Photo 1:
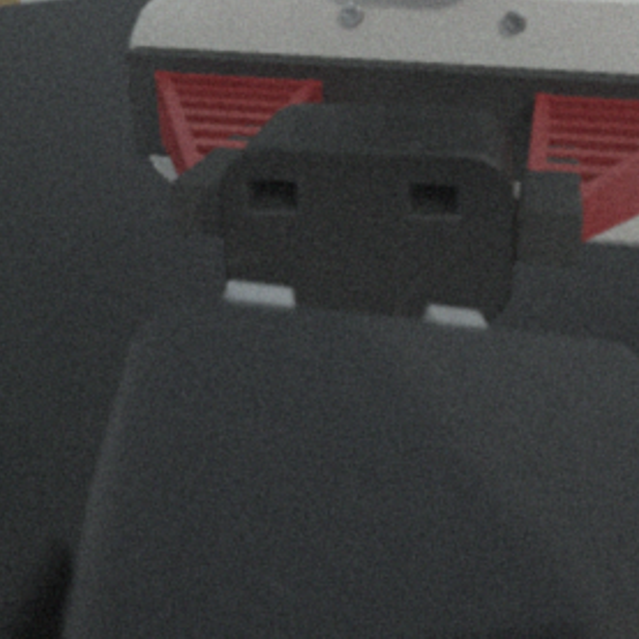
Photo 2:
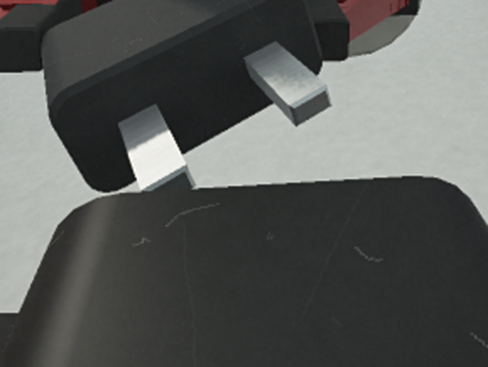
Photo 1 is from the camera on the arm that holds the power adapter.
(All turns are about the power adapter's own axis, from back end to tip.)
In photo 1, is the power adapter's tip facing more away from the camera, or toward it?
Away
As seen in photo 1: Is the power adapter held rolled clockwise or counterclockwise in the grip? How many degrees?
18.0° clockwise
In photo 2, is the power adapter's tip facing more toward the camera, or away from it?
Toward
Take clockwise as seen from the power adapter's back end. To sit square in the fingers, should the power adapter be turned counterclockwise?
Yes
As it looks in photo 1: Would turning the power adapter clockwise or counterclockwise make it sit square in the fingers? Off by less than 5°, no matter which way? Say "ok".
Counterclockwise
